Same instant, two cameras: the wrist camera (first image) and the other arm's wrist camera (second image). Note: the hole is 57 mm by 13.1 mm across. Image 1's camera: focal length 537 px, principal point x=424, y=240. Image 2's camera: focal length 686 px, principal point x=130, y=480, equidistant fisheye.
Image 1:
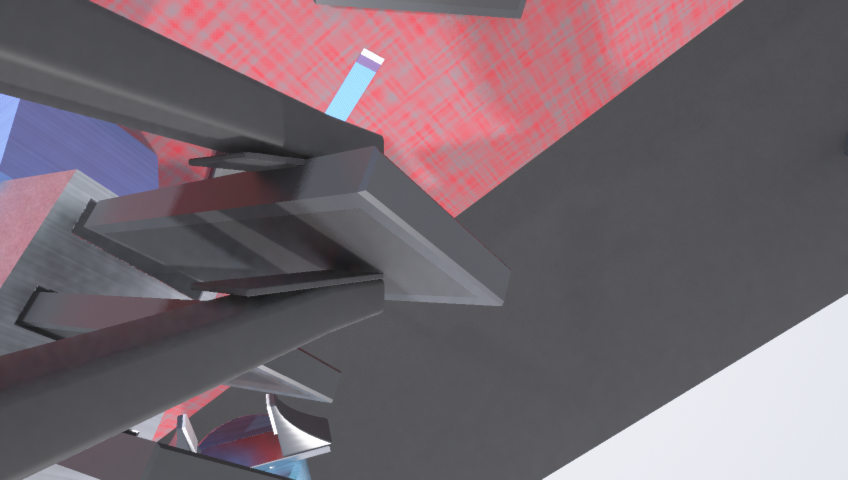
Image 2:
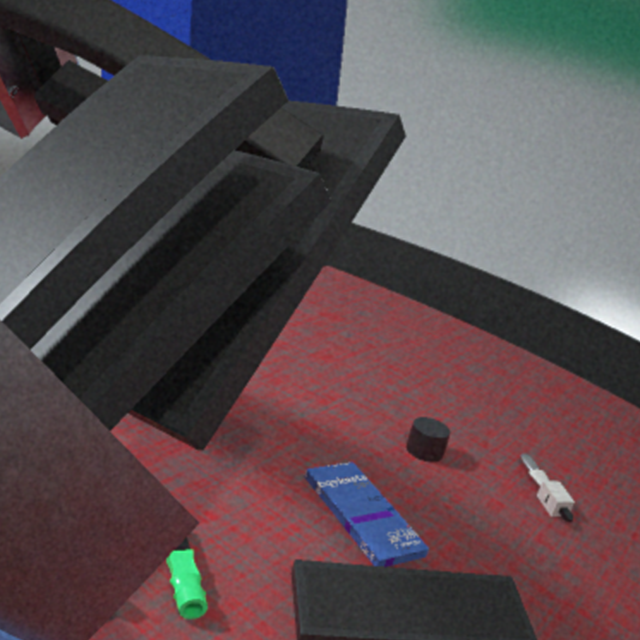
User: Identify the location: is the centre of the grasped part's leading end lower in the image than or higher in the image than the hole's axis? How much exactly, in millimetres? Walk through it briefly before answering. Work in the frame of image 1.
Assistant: Tip at x=162, y=249, hole at x=149, y=255
Gap along the axis ≈ 10.7 mm
Pushed straight in, it lands at x=145, y=249
Its miss has a component of 5.4 px up in the image
Scale that way ≈ 2.6 px/mm
Offset = 5.4 / 2.6 = 2.1 mm
=> higher, 2.1 mm

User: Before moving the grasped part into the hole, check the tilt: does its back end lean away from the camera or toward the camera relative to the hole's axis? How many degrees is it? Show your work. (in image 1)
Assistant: Tip at x=162, y=249
50 mm back along its center line: x=236, y=246
If it were straight, that would be at x=257, y=247
The difference has a component of 20.1 px toward the camera
At about 2.45 px/mm, that's 20.1 / 2.45 = 8.2 mm
Its back end leans asin(8.2 / 50) = 9° that way, so its tip points away from the camera
=> toward, 9°

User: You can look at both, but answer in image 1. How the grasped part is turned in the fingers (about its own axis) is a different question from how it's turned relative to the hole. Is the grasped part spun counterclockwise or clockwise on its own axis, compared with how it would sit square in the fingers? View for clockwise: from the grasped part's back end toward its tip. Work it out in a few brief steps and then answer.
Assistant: Across its tip, its midline runs from x=157, y=259 to x=167, y=239
Square in the fingers, that would run from x=162, y=260 to x=161, y=238
So it's rolled about 29° clockwise
=> clockwise

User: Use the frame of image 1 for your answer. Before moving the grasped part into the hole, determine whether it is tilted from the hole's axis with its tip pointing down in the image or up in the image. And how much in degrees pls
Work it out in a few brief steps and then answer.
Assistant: Tip at x=162, y=249
50 mm back along its center line: x=236, y=246
If it were straight, that would be at x=257, y=247
The difference has a component of 1.4 px up in the image
At about 3.13 px/mm, that's 1.4 / 3.13 = 0.4 mm
Its back end leans asin(0.4 / 50) = 0° that way
=> 0°

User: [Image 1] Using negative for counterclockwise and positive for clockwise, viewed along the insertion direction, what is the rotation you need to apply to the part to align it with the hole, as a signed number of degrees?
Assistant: +2°

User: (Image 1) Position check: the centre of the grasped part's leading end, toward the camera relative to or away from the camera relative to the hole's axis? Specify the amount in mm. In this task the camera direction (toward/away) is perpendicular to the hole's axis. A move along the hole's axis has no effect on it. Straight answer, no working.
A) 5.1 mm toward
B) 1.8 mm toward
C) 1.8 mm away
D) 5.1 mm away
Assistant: B

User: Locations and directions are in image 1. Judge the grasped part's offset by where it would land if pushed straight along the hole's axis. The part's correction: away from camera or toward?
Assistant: Away from the camera.
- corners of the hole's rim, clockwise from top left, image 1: x=91, y=199, x=210, y=273, x=198, y=301, x=71, y=231
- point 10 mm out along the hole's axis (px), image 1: x=165, y=255
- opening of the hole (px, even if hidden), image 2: x=108, y=440
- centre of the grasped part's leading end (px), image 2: x=129, y=411
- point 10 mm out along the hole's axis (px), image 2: x=131, y=415
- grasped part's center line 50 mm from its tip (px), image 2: x=218, y=283
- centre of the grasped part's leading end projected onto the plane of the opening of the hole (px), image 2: x=105, y=437

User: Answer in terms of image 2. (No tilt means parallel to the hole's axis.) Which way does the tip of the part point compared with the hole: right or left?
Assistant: Right

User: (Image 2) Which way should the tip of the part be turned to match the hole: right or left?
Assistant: Left
